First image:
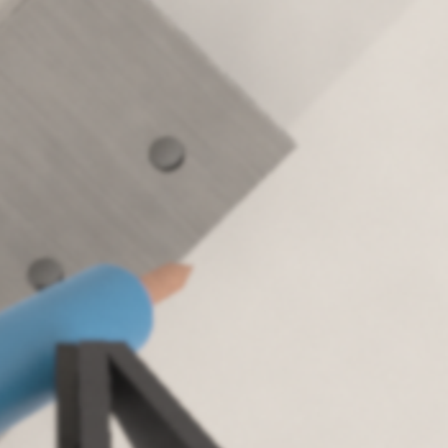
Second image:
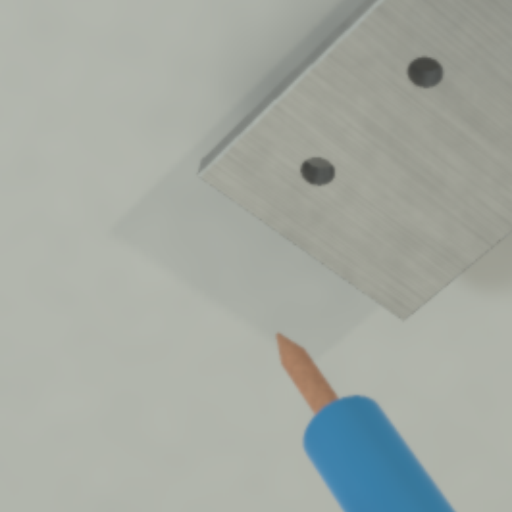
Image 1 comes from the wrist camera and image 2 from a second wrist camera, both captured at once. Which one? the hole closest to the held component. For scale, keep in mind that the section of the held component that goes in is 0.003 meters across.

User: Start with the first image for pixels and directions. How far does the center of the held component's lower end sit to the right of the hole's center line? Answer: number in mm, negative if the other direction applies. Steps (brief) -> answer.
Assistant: Leading end at (191, 267), hole at (166, 154)
Gap along the axis ≈ 37.4 mm
Pushed straight in, it lands at (168, 187)
Its miss has a component of 1.7 px to the right
Scale that way ≈ 8.29 px/mm
Offset = 1.7 / 8.29 = 0.2 mm
Answer: 0.2
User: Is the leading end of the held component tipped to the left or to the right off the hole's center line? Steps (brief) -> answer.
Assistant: Leading end at (191, 267)
30 mm back along its center line: (46, 346)
If it were straight, that would be at (218, 357)
The difference has a component of 169.6 px to the left
At about 11.55 px/mm, that's 169.6 / 11.55 = 14.7 mm
Its tail end leans asin(14.7 / 30) = 29° that way, so its leading end points to the right
Answer: Right
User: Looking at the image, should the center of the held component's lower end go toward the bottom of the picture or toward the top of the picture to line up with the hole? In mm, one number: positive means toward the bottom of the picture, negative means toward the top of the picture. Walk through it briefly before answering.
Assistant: Leading end at (191, 267), hole at (166, 154)
Gap along the axis ≈ 37.4 mm
Pushed straight in, it lands at (168, 187)
Its miss has a component of 33.4 px toward the bottom of the picture
Scale that way ≈ 8.13 px/mm
Offset = 33.4 / 8.13 = 4.1 mm
Answer: -4.1
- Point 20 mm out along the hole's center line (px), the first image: (178, 190)
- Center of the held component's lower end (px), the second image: (277, 334)
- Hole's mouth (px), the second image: (317, 171)
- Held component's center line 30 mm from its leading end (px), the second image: (394, 504)
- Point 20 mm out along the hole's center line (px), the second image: (300, 266)
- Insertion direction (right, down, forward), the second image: [0.00, -0.63, 0.78]
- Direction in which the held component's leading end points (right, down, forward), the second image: [-0.49, -0.54, 0.68]
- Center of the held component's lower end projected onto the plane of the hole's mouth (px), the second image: (313, 145)
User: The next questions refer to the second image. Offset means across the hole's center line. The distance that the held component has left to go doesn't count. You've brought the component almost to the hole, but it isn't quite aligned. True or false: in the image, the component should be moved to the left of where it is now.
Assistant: False
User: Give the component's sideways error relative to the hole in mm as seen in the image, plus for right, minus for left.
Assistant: -1.1 mm
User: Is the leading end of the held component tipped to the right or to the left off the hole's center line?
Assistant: Left
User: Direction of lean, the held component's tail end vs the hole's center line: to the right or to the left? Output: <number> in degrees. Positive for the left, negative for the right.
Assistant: -28
